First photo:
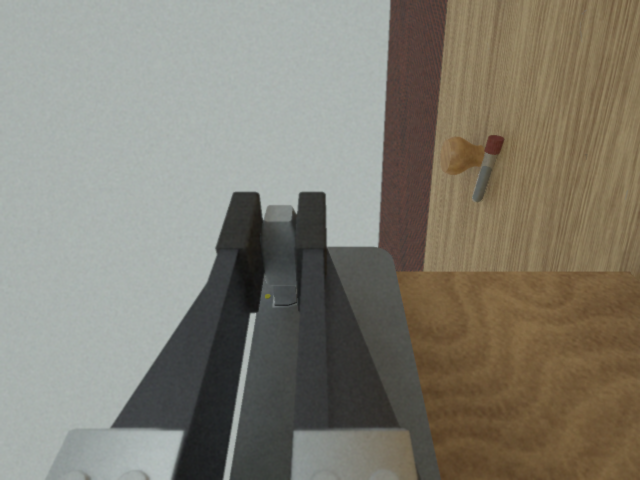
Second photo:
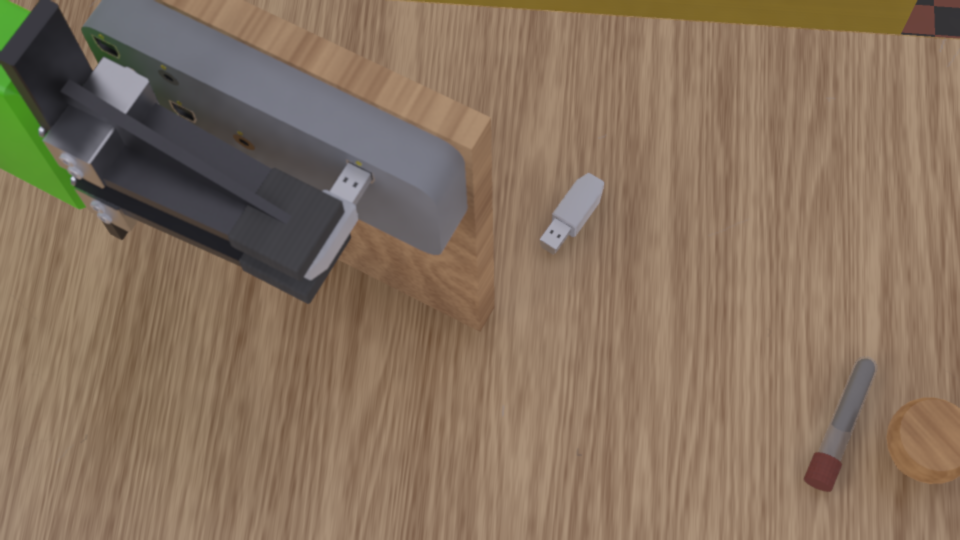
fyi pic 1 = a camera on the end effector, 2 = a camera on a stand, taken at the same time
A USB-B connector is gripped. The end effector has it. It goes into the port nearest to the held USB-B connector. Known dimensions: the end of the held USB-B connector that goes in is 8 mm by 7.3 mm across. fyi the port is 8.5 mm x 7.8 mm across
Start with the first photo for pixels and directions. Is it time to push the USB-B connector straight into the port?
Yes. It's lined up and straight, so slide it straight in.
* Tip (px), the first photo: (286, 296)
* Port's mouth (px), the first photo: (286, 296)
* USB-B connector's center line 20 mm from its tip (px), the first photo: (282, 255)
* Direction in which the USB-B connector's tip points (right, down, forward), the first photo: [0.00, 0.76, 0.65]
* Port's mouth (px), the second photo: (361, 172)
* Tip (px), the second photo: (360, 172)
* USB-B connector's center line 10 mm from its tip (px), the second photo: (344, 198)
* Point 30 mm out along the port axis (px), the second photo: (311, 250)
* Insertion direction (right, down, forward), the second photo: [0.48, -0.82, 0.32]
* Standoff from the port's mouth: 0 mm
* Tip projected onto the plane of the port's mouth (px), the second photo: (361, 172)
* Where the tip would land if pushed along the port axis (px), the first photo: (286, 296)
